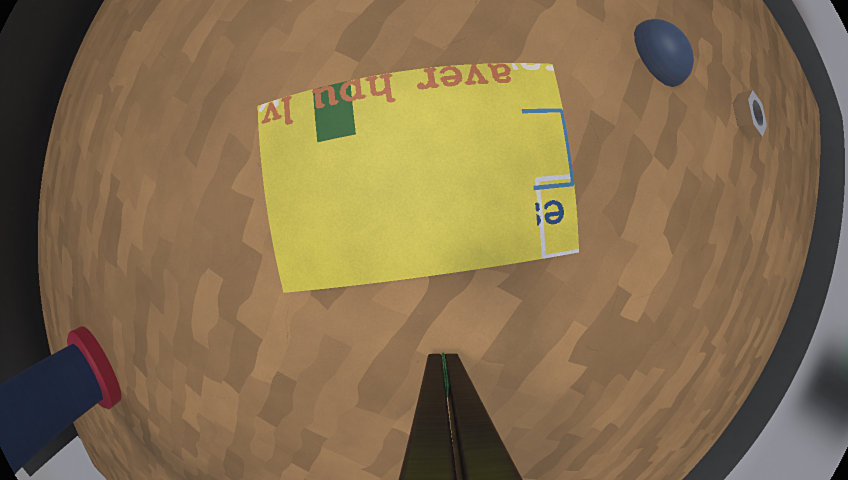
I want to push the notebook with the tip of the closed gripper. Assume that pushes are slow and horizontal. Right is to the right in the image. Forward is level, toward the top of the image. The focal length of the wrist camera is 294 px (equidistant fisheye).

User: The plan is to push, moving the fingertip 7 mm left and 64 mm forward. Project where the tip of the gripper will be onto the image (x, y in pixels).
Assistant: [427, 223]

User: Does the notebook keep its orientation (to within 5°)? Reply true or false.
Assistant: true

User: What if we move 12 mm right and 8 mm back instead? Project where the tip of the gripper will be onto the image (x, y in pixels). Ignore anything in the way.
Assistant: [467, 370]
